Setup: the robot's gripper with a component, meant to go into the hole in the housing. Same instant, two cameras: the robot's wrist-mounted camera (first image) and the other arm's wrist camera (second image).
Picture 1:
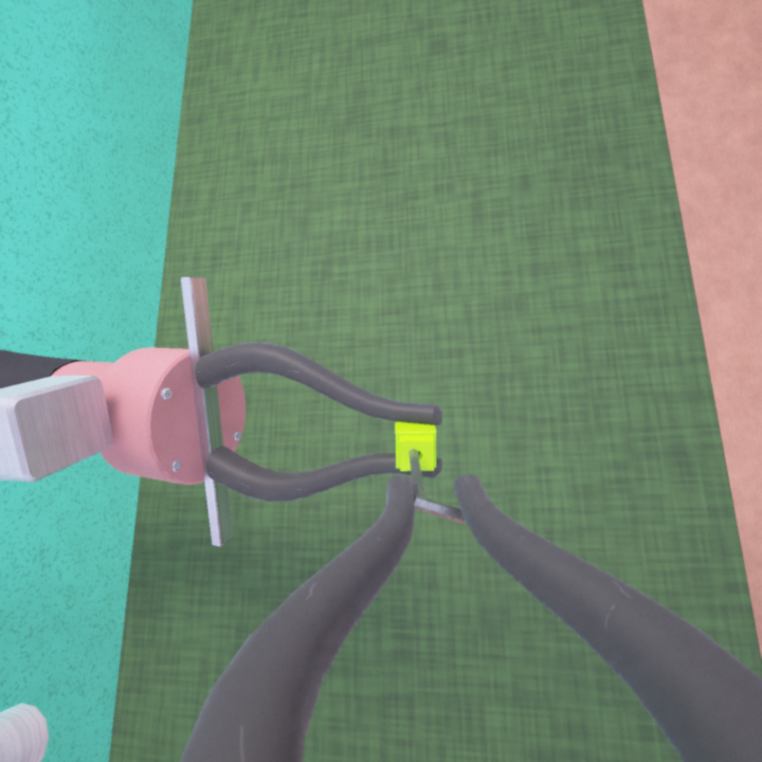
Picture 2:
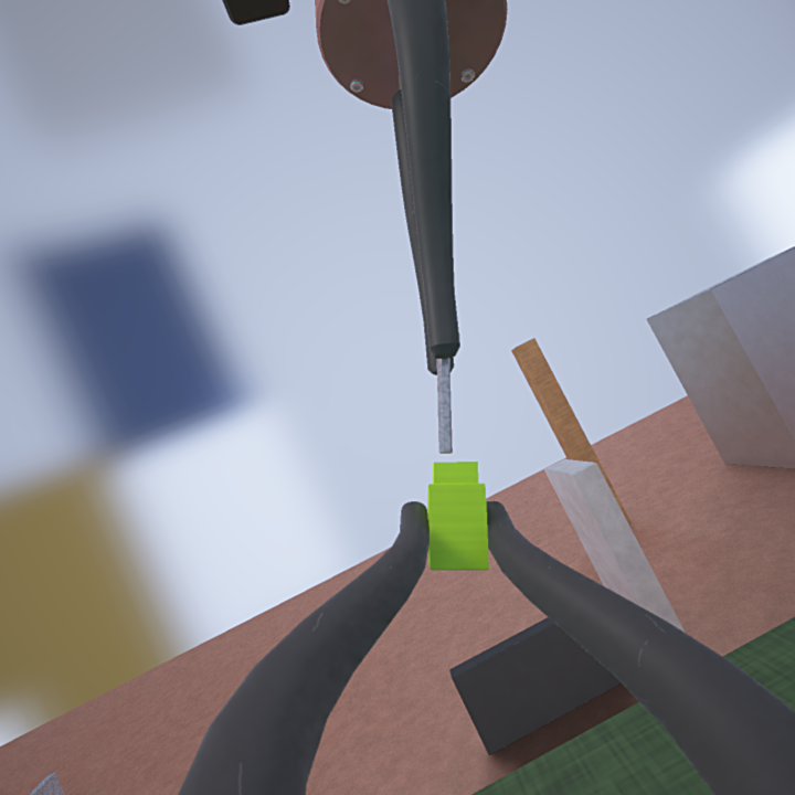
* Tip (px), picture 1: [413, 452]
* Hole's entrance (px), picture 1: [417, 455]
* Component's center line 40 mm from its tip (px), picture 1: [420, 506]
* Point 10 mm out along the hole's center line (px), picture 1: [418, 466]
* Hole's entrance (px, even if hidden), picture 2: [453, 463]
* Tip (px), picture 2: [445, 453]
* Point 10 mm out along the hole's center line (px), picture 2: [452, 427]
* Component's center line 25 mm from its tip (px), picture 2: [443, 366]
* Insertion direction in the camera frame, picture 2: [0.00, 0.98, -0.21]
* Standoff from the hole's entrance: 2.7 mm
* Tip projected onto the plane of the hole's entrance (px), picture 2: [446, 463]
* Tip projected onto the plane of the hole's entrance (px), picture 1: [413, 450]
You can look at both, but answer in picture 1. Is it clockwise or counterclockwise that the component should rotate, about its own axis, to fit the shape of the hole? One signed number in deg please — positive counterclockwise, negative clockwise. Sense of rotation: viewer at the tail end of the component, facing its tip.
+20
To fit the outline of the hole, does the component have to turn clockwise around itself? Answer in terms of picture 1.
No
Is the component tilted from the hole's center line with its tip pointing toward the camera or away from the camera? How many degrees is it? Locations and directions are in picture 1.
0°
